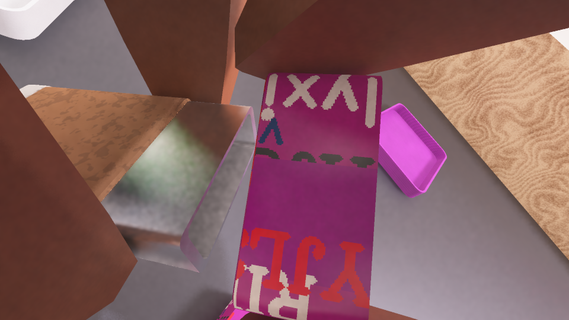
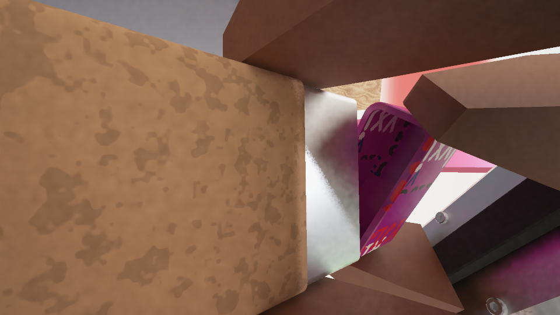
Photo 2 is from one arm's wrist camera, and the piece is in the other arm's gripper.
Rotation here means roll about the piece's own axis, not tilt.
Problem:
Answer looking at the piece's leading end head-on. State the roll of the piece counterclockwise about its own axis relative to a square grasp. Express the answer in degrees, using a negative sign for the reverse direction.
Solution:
10
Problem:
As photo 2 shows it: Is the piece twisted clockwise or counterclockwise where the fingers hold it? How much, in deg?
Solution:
Counterclockwise, 10°
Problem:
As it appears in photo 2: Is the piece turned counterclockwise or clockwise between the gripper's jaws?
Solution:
Counterclockwise
